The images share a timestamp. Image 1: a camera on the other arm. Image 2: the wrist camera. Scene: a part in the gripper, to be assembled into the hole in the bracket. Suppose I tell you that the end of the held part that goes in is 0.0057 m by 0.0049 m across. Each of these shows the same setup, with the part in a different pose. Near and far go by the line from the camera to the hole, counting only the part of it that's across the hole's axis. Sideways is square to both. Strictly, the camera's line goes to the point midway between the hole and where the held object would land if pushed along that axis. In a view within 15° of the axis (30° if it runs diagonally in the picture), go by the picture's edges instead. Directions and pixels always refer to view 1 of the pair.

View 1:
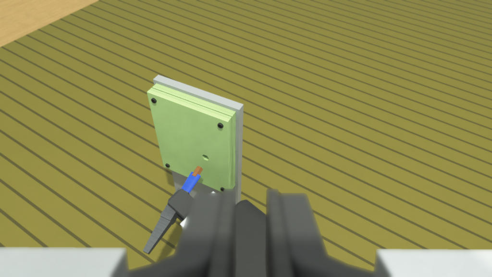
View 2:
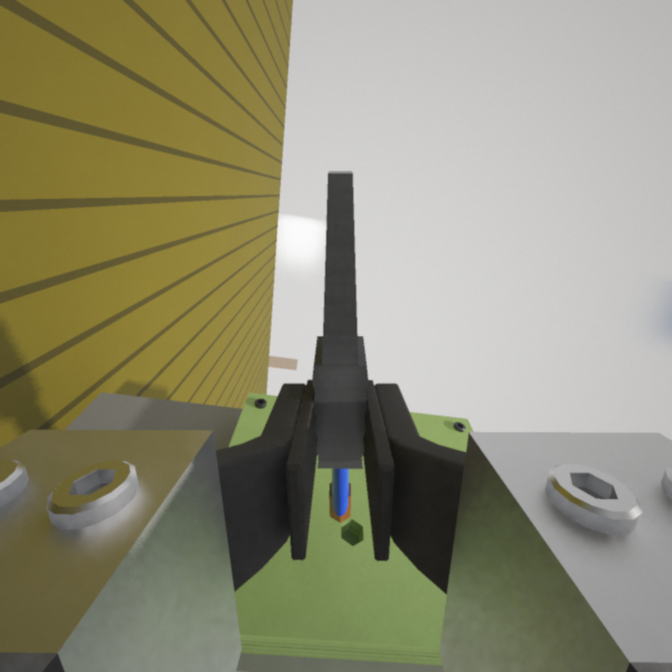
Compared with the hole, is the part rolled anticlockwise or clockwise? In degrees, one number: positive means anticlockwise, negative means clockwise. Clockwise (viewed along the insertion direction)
0

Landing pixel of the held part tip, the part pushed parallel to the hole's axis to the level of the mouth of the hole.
(205, 161)

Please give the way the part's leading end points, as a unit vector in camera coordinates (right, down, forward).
[0.44, -0.74, 0.51]

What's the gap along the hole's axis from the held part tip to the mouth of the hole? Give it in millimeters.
8 mm

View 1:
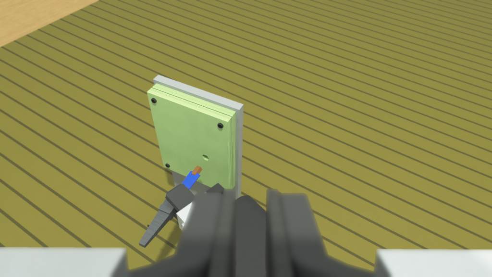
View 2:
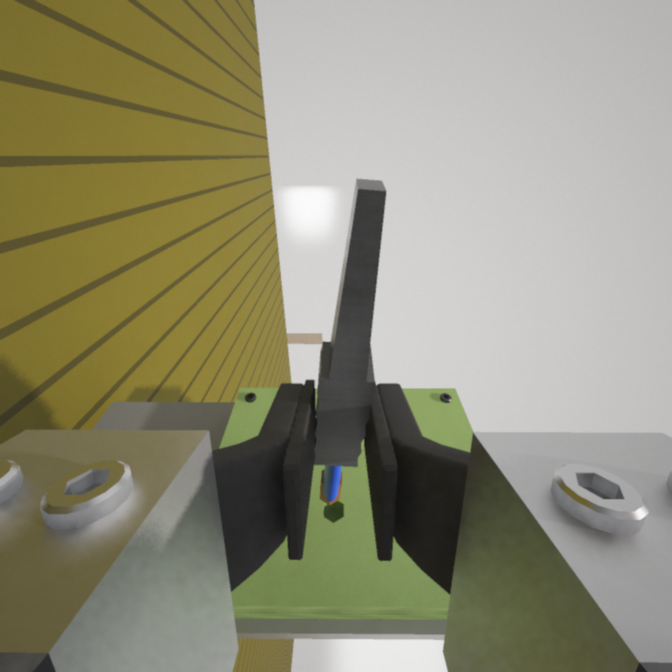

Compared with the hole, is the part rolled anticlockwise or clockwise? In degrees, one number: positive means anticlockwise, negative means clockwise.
0

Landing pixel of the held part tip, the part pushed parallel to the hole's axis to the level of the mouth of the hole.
(206, 158)

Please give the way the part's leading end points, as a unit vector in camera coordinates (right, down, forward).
[0.40, -0.60, 0.69]

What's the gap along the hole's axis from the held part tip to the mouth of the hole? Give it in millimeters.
11 mm

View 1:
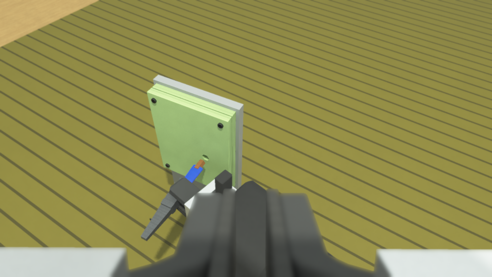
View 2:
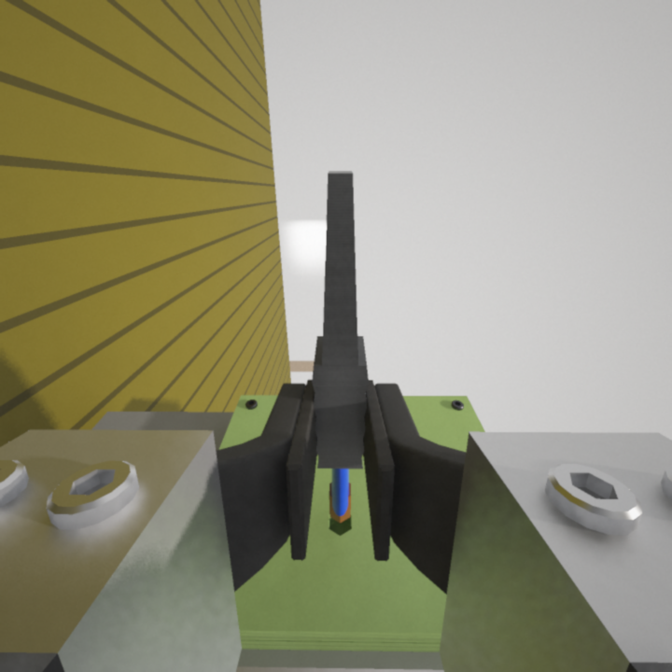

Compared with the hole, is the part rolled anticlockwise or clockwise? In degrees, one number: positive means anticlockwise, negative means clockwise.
0

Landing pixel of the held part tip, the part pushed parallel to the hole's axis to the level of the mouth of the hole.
(205, 157)

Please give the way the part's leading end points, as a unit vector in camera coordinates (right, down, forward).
[0.44, -0.64, 0.62]

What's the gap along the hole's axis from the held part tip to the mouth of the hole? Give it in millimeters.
5 mm

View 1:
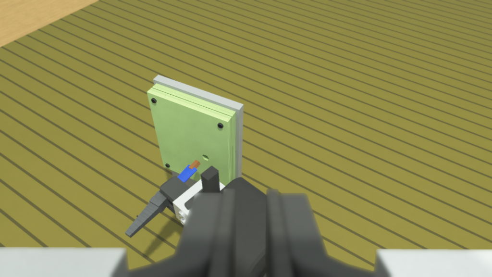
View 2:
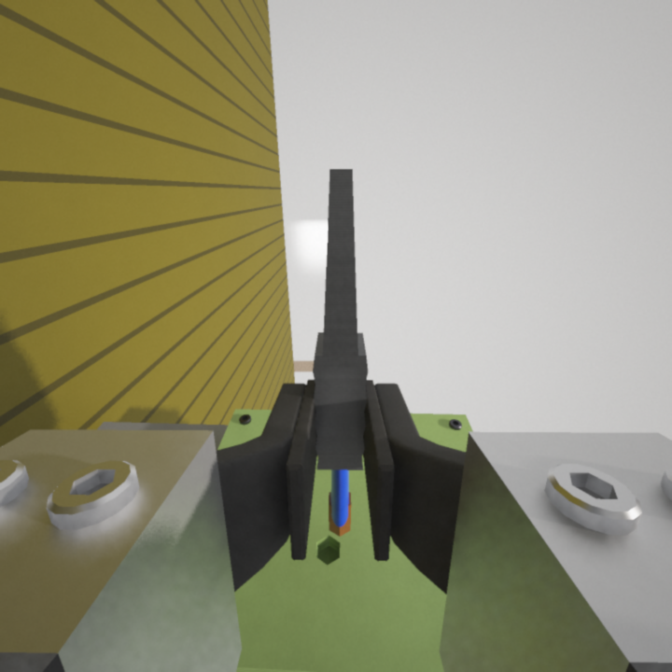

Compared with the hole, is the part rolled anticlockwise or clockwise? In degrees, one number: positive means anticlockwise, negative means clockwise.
1

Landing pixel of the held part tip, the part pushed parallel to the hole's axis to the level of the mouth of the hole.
(203, 154)

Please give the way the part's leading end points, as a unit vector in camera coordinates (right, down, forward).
[0.54, -0.60, 0.59]

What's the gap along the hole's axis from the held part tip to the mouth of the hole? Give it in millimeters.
9 mm

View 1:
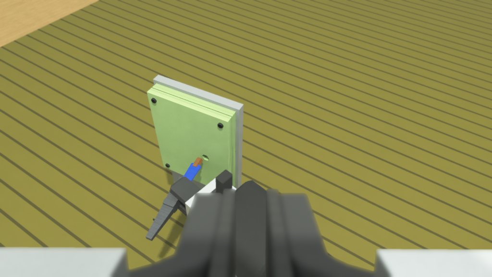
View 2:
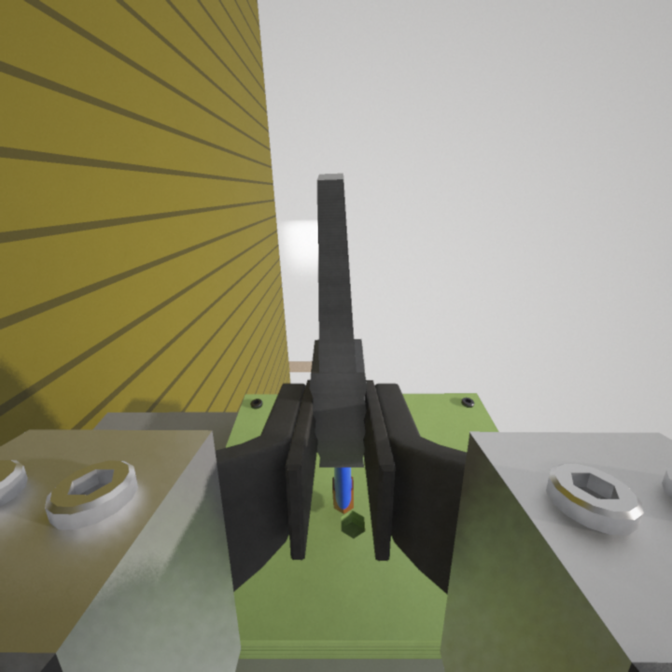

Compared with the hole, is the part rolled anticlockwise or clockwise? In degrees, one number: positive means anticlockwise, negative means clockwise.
-1

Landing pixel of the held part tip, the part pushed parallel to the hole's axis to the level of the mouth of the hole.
(201, 157)

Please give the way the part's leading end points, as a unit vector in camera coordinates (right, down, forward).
[0.38, -0.68, 0.63]

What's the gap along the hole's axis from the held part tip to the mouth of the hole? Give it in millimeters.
2 mm

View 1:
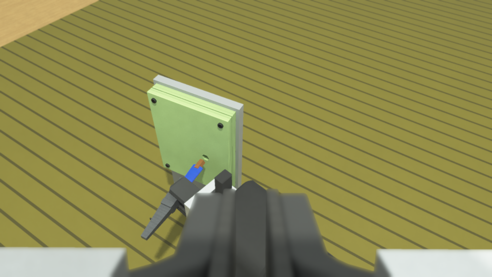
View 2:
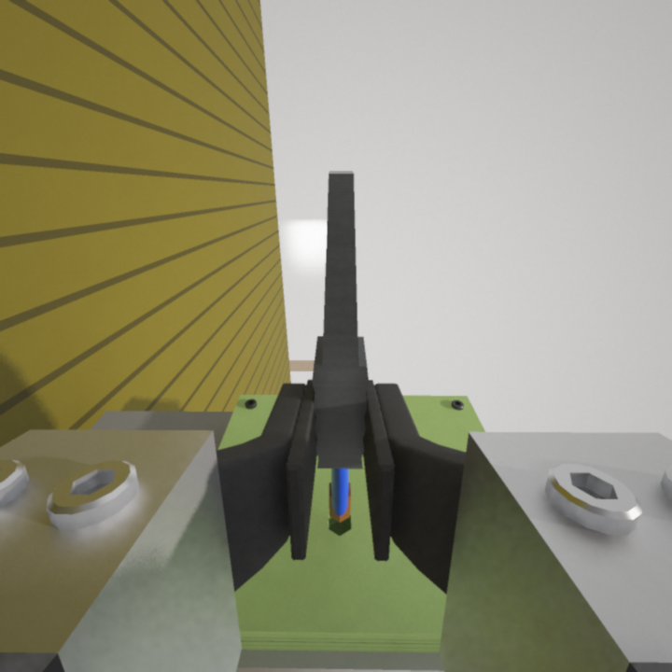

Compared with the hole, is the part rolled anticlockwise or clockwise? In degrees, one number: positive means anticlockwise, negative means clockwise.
0

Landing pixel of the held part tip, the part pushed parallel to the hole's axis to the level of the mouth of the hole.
(205, 157)

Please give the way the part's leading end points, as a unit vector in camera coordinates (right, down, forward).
[0.44, -0.64, 0.63]

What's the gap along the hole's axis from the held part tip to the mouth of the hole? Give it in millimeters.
4 mm
